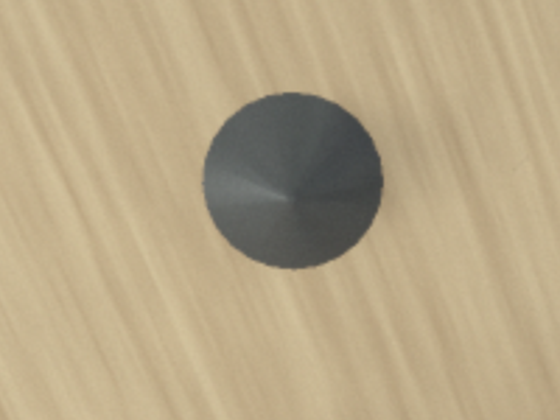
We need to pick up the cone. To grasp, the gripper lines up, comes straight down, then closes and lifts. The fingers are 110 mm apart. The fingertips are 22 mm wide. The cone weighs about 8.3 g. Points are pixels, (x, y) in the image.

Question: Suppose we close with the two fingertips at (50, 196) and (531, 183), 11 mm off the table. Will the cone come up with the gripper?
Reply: No.
